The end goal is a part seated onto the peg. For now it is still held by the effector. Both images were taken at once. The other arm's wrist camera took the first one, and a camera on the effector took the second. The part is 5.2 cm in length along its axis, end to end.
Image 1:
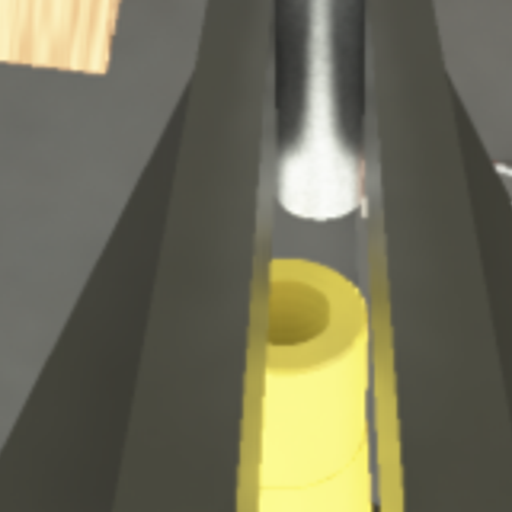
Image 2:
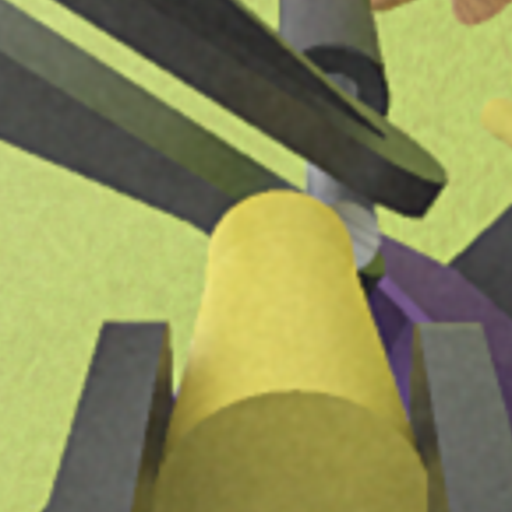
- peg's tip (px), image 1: [320, 192]
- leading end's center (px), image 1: [284, 311]
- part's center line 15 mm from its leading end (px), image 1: [282, 454]
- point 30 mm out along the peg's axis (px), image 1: [320, 481]
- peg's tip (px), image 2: [342, 237]
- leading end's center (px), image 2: [281, 258]
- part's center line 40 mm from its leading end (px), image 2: [289, 445]
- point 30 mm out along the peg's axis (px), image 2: [351, 344]
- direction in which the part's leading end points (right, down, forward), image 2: [-0.05, -0.23, 0.97]
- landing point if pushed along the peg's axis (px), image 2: [281, 234]
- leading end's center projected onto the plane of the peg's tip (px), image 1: [283, 230]
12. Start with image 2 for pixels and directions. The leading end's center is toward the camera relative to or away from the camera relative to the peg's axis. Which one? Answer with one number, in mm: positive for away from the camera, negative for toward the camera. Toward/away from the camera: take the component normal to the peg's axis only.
-0.5
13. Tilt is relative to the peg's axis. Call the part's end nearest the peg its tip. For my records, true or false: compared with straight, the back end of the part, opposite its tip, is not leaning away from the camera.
False
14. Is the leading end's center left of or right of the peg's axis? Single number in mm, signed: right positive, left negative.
-6.1
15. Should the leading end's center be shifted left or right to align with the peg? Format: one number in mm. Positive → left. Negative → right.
-6.1
